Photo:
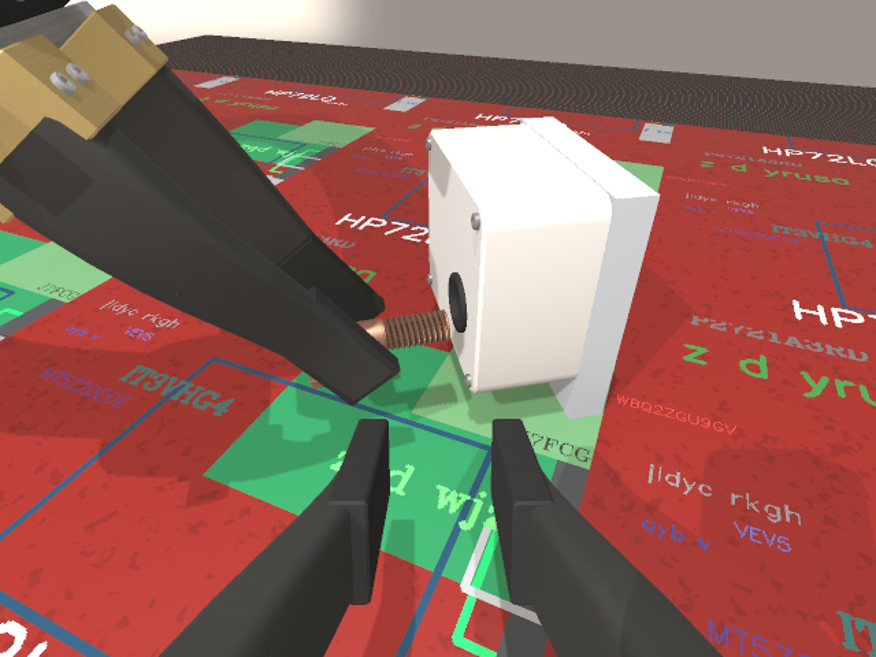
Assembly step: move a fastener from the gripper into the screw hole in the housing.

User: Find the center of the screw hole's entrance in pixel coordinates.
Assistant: (454, 303)

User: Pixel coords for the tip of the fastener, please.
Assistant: (446, 325)

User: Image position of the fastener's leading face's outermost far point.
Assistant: (442, 325)

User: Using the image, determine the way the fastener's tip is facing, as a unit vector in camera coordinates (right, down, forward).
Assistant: [0.97, -0.15, 0.19]

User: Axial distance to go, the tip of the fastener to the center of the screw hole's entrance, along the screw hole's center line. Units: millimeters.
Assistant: 4.8 mm

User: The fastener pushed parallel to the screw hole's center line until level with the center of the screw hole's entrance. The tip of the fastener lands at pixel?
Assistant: (459, 323)

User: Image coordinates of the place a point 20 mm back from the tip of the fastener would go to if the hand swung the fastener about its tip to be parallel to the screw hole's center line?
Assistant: (389, 332)

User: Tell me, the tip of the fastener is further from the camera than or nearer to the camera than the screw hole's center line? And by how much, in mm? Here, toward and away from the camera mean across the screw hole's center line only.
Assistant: Hard to tell from this view: probably between 12.0 mm nearer and 1.0 mm nearer. A closer look or another angle would help.

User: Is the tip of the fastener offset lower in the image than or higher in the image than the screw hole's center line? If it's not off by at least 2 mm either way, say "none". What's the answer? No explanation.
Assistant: Lower

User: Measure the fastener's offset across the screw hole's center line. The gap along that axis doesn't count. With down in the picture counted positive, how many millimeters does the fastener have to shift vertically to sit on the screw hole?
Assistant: -7.5 mm
